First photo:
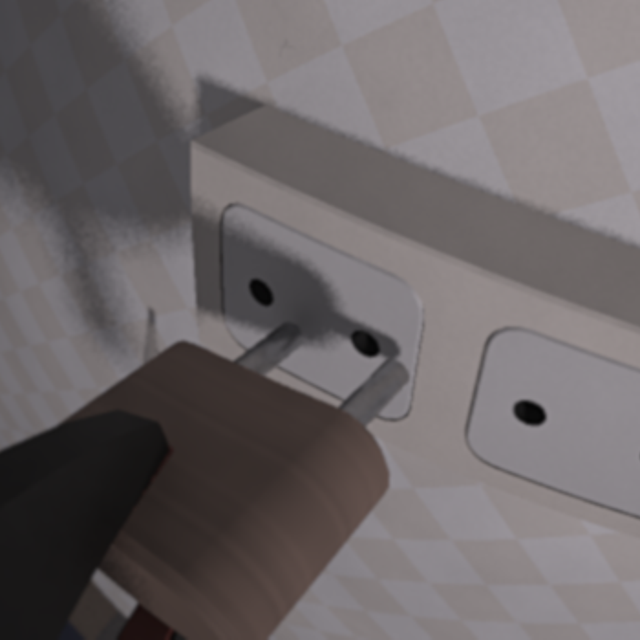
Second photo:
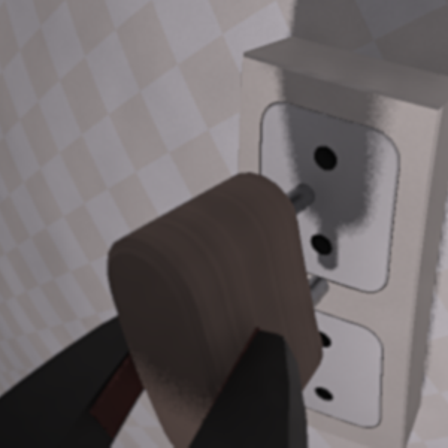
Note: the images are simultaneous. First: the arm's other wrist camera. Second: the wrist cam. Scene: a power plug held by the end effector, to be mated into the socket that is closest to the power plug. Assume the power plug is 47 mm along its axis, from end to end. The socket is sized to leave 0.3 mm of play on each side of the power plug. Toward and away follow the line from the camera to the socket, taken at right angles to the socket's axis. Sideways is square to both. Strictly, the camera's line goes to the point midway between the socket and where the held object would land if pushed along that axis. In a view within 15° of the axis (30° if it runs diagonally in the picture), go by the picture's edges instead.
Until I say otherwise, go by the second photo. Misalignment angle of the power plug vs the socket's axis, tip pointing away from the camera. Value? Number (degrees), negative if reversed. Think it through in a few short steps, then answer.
If it were straight, the power plug would be seen about 41° from end-on
It's seen about 36° from end-on
Its rear end leans 41 - 36 = 5° nearer to the camera, so its tip points further from the camera
Answer: 5

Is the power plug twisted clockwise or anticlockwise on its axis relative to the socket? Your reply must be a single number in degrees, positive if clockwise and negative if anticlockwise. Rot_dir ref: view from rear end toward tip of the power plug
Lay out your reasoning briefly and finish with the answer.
Across its tip, its midline runs from x=304, y=182 to x=321, y=292
Matched to the socket, that would run from x=317, y=185 to x=310, y=290
So it's rolled about 13° anticlockwise
Answer: -13

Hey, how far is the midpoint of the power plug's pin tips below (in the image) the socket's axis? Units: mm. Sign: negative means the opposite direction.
3.3

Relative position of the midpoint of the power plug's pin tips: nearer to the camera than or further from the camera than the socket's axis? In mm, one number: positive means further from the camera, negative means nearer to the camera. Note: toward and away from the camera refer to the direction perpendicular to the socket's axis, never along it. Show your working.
The second photo: tip at x=312, y=240, socket at x=322, y=203
The first photo: tip at x=343, y=351, socket at x=311, y=318
Let g be the gap along the axis, d the offset away from the second photo's camera, and s the offset downward in the second photo
s ≈ 3.3 mm
In the second photo it looks 6.6 mm out along the axis: 0.61 g + 0.79 d - 0.02 s = 6.6
In the first photo it looks 6.6 mm across the axis (down is positive): 1.0 d + 0.04 s = 6.6
Solving: g = 2.6 mm, d = 6.5 mm
Answer: 6.5

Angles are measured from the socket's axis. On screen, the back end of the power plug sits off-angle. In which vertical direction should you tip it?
Down

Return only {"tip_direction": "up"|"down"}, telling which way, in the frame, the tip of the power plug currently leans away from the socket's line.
{"tip_direction": "down"}
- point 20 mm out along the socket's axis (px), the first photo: x=232, y=396
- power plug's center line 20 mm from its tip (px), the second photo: x=263, y=288
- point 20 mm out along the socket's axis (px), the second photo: x=271, y=255
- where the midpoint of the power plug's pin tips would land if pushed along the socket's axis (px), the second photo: x=318, y=234
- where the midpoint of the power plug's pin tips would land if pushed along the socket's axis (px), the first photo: x=351, y=341
